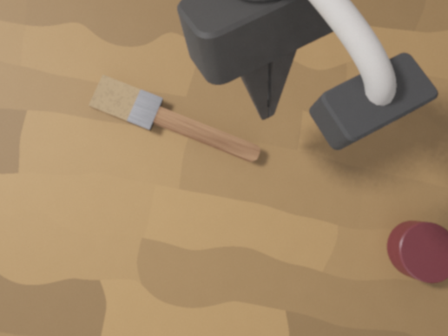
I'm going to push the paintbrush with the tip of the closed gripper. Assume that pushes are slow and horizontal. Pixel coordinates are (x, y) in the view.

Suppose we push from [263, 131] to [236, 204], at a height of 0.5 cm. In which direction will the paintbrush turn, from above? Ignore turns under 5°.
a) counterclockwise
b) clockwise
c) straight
b
